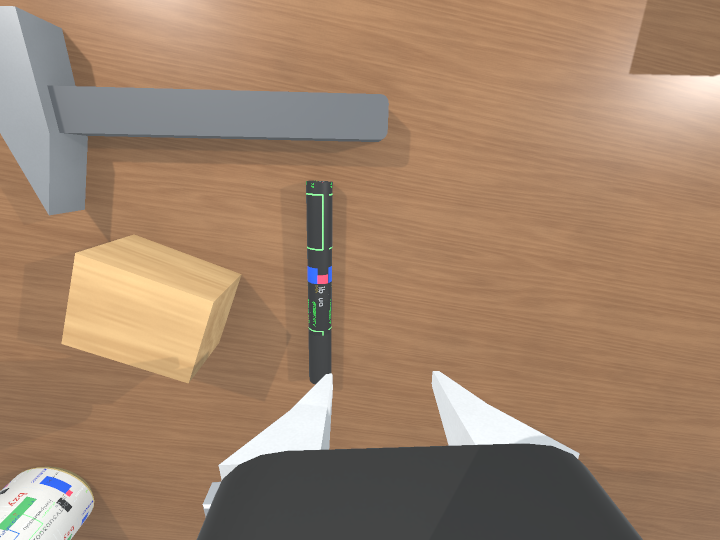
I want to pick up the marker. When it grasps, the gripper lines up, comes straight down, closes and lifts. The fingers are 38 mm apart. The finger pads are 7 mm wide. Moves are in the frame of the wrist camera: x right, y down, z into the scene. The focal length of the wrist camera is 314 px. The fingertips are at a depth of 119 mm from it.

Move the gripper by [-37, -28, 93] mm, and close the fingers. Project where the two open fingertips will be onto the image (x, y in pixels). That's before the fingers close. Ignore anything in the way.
[290, 290] and [346, 289]

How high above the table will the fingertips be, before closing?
6 mm

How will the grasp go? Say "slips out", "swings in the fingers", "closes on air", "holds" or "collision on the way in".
holds
